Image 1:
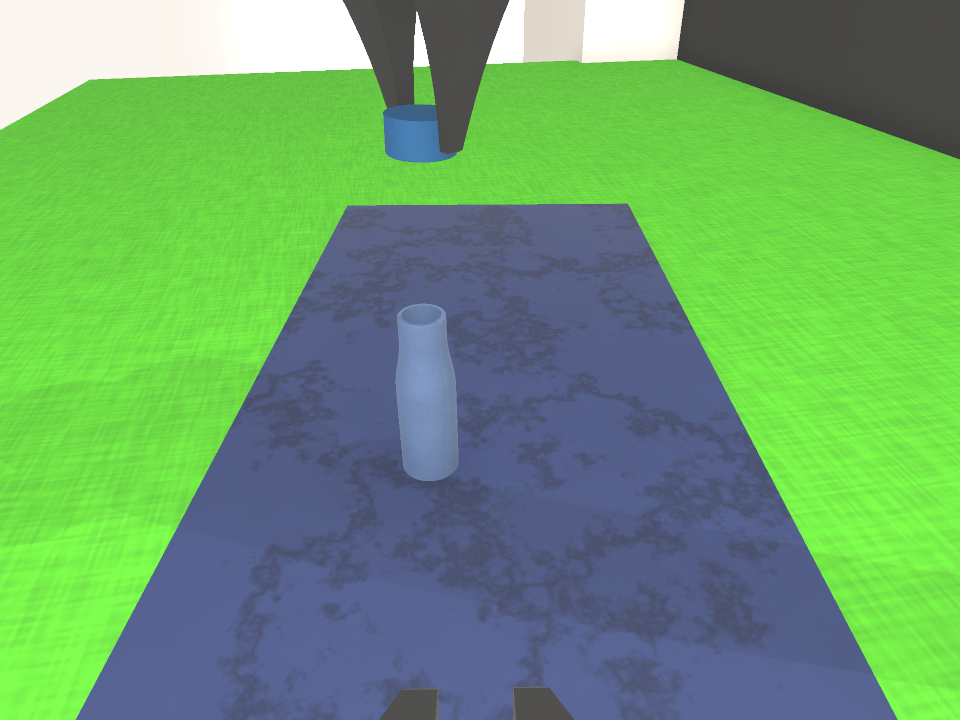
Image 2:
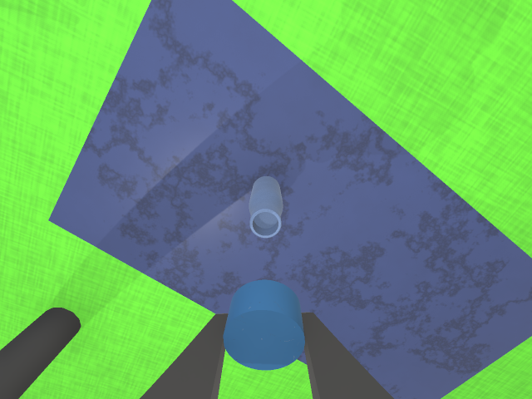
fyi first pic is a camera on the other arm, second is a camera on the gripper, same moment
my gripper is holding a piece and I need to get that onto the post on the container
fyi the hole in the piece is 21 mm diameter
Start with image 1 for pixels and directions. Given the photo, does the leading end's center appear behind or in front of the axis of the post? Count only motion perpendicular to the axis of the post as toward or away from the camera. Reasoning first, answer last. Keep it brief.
Image 1: leading end at (421, 152), post at (421, 314)
Image 2: leading end at (265, 307), post at (265, 224)
Let g be the gap along the axis, d the offset away from image 1's camera, and s the offset to the right in image 1
s ≈ 3.7 mm
In image 1 it looks 57.7 mm out along the axis: 0.88 g + 0.47 d = 57.7
In image 2 it looks 0.6 mm across the axis (right is positive): 0.88 d - 0.48 s = 0.6
Solving: g = 64.1 mm, d = 2.7 mm
Final answer: Behind
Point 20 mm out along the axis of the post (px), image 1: (418, 269)
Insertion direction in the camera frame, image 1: [0.01, 0.85, 0.53]
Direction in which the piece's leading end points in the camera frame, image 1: [-0.02, 0.84, 0.54]
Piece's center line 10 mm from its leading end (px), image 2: (264, 331)
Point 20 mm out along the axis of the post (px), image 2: (265, 239)
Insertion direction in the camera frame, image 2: [0.01, -0.32, 0.95]
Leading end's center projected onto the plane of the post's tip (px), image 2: (266, 230)
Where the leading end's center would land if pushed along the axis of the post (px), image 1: (430, 310)
